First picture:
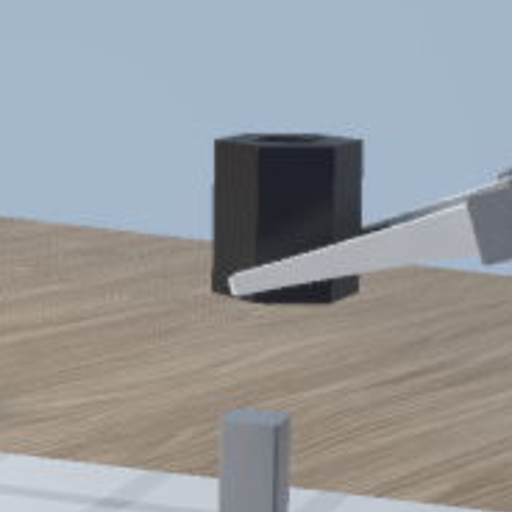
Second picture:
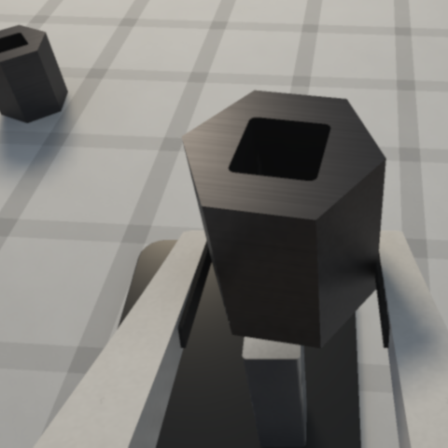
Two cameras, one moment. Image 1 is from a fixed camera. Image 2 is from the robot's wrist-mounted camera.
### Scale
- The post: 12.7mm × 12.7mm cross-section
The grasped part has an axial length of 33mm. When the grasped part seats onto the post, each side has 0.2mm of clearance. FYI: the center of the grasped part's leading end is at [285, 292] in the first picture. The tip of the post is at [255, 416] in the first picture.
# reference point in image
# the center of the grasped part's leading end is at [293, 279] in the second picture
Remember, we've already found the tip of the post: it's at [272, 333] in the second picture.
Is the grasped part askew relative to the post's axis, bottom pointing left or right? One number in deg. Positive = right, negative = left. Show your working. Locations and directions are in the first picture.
Bottom at [285, 292]
30 mm back along its center line: [288, 152]
If it were straight, that would be at [289, 152]
The difference has a component of 0.6 px left
At about 4.79 px/mm, that's 0.6 / 4.79 = 0.1 mm
Its top leans asin(0.1 / 30) = 0° that way
Answer: 0
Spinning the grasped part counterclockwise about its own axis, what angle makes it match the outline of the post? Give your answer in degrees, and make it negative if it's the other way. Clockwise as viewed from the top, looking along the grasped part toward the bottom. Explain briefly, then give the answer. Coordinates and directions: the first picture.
Across its bottom, its midline runs from [227, 287] to [345, 298]
Matched to the post, that would run from [223, 288] to [348, 296]
So it's rolled about 10° clockwise
Answer: 10
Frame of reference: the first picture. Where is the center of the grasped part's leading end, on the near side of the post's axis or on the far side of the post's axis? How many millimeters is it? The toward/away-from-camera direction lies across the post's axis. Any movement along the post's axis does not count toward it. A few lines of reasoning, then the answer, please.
The first picture: bottom at [285, 292], post at [255, 416]
The second picture: bottom at [293, 279], post at [272, 333]
Let g be the gap along the axis, d the offset away from the first picture's camera, and s the offset to the right in the first picture
s ≈ 5.6 mm
In the first picture it looks 26.5 mm out along the axis: 0.97 g + 0.22 d = 26.5
In the second picture it looks 4.9 mm across the axis (right is positive): 1.0 d + 0.06 s = 4.9
Solving: g = 26.3 mm, d = 4.6 mm
Answer: 4.6 mm to the far side
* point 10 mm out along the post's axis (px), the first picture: [257, 370]
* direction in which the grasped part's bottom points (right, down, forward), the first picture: [0.00, 0.99, 0.15]
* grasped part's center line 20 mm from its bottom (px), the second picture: [286, 206]
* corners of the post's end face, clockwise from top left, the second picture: [247, 309], [301, 309], [300, 358], [241, 358]
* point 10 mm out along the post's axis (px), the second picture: [269, 308]
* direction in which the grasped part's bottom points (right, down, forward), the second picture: [0.01, 0.71, 0.70]
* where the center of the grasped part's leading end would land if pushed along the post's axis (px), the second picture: [297, 350]
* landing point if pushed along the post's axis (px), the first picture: [282, 412]
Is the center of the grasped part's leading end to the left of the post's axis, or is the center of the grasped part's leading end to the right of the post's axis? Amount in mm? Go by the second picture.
5.1 mm right
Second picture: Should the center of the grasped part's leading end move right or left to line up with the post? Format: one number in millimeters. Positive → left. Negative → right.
5.1
